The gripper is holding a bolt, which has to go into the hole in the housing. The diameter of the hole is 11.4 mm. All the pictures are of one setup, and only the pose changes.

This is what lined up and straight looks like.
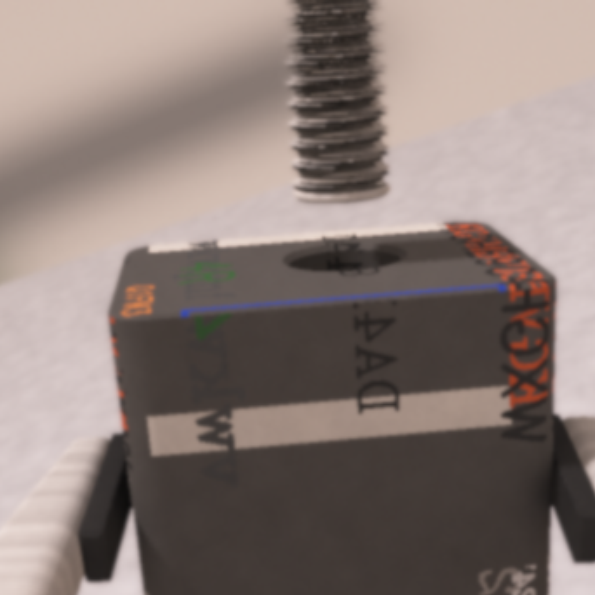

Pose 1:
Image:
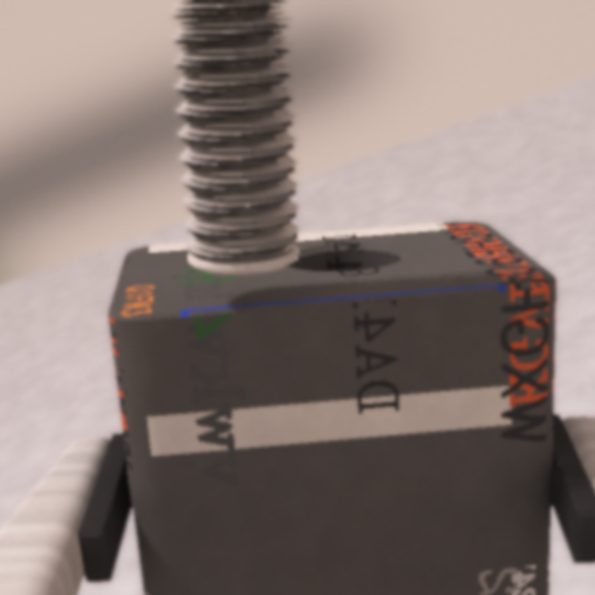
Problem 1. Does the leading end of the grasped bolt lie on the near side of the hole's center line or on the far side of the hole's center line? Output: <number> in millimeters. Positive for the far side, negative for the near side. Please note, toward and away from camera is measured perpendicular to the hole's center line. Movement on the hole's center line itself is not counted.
-16
